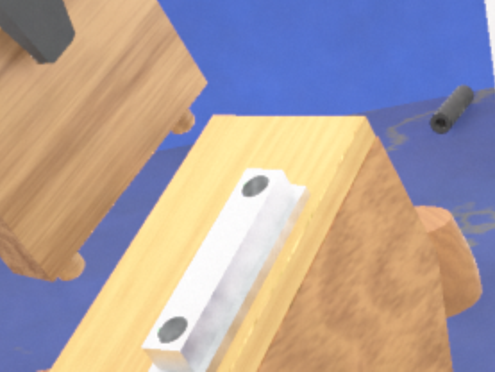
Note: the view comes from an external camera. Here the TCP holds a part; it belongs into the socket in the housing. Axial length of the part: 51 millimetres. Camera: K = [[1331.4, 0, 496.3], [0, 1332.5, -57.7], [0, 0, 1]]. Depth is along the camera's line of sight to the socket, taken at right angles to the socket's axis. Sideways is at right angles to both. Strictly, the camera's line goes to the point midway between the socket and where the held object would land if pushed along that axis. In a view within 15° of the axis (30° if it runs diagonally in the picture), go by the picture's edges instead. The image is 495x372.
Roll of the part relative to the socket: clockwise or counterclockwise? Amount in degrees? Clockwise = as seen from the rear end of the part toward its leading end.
clockwise, 7°
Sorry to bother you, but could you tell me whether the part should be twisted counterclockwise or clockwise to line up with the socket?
Counterclockwise
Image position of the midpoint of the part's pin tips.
(131, 195)
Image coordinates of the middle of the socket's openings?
(215, 253)
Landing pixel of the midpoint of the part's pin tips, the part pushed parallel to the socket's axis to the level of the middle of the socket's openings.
(181, 269)
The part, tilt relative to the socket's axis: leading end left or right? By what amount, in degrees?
right, 1°
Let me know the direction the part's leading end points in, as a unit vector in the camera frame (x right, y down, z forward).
[0.31, 0.77, 0.56]
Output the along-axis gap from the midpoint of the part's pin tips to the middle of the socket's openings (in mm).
23 mm
